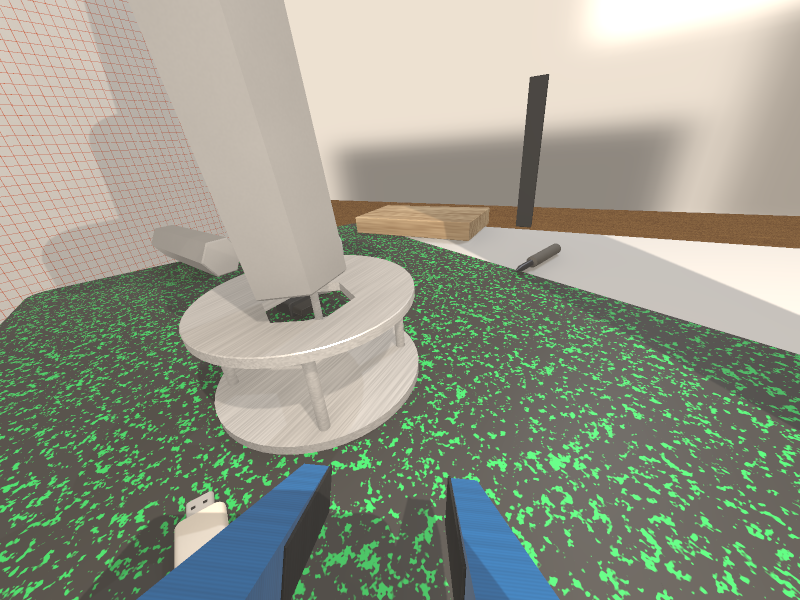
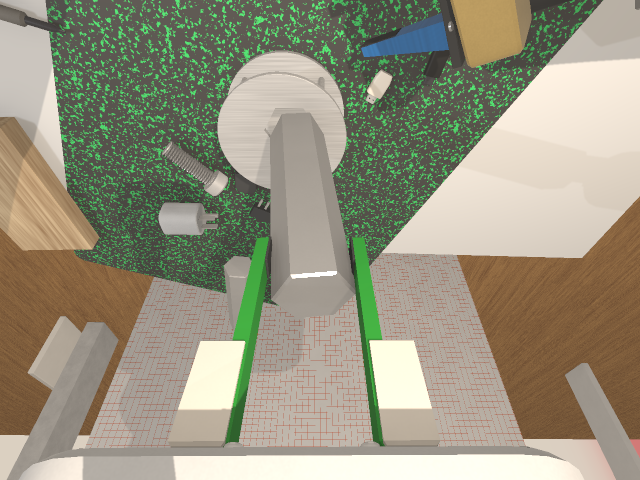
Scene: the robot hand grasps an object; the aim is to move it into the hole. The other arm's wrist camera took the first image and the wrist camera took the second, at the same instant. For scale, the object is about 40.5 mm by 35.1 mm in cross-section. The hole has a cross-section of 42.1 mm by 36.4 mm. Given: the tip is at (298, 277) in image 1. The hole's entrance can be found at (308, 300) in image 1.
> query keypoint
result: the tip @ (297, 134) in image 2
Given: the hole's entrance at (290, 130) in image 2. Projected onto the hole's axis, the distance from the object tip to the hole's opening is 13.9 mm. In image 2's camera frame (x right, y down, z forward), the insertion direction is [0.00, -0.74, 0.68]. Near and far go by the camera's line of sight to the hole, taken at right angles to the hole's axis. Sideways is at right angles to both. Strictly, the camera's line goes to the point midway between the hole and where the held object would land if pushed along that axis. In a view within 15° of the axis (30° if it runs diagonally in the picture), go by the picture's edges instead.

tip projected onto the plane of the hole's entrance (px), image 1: (305, 307)
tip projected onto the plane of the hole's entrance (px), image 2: (297, 125)
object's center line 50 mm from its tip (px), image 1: (252, 139)
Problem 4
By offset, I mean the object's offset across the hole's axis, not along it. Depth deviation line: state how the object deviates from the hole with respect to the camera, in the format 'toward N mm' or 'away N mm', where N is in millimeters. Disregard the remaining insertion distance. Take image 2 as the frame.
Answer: toward 5 mm
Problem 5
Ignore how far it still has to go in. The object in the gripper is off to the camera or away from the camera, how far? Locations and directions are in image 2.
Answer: To the camera, 5 mm.
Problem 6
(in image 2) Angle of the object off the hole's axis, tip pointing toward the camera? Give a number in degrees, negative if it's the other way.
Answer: -1
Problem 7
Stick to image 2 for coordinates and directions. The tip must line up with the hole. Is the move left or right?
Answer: left
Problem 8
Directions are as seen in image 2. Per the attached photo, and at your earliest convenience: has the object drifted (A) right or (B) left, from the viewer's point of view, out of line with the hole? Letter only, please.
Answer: A
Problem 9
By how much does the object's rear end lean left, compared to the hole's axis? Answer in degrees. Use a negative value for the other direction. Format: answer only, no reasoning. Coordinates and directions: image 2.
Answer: -6
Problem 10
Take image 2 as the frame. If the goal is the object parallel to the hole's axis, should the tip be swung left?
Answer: no
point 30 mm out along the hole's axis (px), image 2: (288, 150)
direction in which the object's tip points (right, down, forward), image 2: [-0.10, -0.73, 0.67]
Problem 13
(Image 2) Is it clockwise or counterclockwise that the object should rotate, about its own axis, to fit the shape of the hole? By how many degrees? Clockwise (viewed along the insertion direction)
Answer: 0°
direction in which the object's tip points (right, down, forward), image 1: [0.12, 0.84, 0.52]
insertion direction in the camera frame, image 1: [0.07, 0.89, 0.45]
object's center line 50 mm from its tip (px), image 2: (301, 173)
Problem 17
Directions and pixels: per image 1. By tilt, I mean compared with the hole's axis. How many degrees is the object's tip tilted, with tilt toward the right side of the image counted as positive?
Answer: 4°
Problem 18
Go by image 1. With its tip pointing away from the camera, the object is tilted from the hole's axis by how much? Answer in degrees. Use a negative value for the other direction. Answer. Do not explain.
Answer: 4
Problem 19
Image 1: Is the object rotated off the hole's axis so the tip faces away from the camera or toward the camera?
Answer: away
